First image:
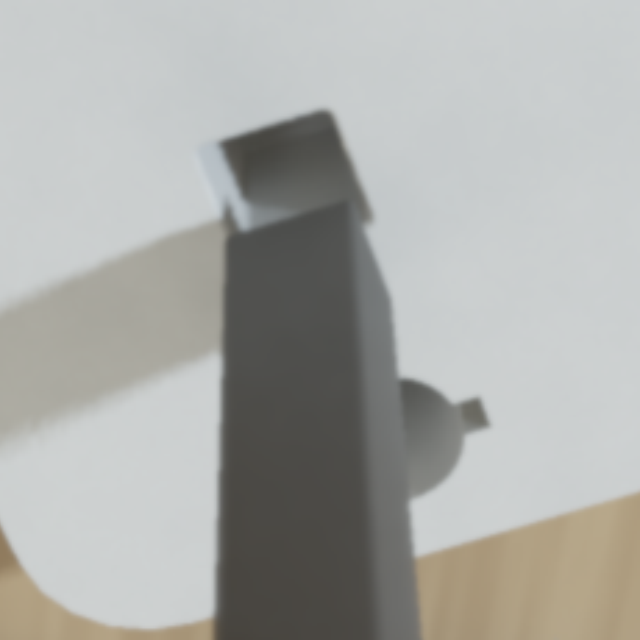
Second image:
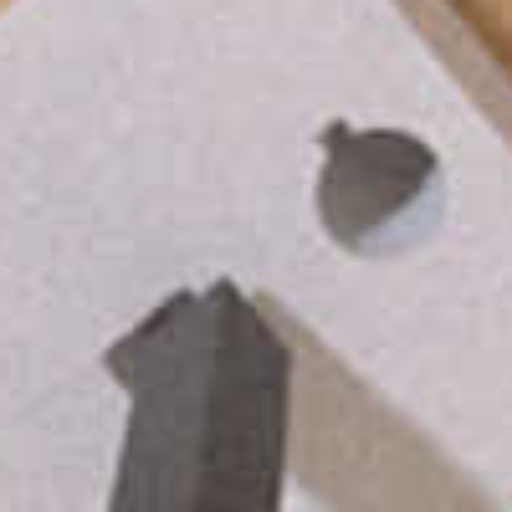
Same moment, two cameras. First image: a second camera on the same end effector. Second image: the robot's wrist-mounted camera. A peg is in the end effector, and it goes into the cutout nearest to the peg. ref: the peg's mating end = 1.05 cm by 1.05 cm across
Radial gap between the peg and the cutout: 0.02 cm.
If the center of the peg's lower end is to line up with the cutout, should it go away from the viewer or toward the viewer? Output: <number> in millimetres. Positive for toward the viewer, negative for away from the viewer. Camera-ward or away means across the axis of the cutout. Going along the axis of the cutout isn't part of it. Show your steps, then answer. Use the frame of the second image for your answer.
The second image: leading end at (217, 349), cutout at (177, 365)
The first image: leading end at (309, 268), cutout at (284, 187)
Let g be the gap along the axis, d the offset away from the second image's camera, and s the offset to the right in the second image
s ≈ 3.5 mm
In the second image it looks -2.0 mm out along the axis: 0.51 g + 0.86 d - 0.01 s = -2.0
In the first image it looks 6.3 mm out along the axis: 0.5 g - 0.46 d + 0.73 s = 6.3
Solving: g = 3.5 mm, d = -4.4 mm
Answer: -4.4

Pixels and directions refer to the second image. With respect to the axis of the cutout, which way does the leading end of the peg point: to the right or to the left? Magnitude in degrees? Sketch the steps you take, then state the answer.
Leading end at (217, 349)
20 mm back along its center line: (199, 483)
If it were straight, that would be at (192, 487)
The difference has a component of 5.6 px to the right
At about 11.76 px/mm, that's 5.6 / 11.76 = 0.5 mm
Its back end leans asin(0.5 / 20) = 1° that way, so its leading end points to the left
Answer: 1 degree left
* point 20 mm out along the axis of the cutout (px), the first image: (286, 330)
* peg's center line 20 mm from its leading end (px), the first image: (314, 429)
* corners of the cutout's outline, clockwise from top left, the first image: (194, 150), (329, 108), (373, 224), (241, 264)
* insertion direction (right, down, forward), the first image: [-0.08, -0.45, 0.89]
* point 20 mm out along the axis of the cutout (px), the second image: (148, 502)
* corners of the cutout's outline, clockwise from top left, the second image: (98, 359), (185, 286), (256, 372), (169, 445)
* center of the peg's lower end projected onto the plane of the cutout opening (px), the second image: (221, 328)
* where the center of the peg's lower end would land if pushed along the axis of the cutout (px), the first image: (308, 244)

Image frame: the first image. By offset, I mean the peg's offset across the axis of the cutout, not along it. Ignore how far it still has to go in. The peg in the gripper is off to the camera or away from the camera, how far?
Away from the camera, 5.3 mm.
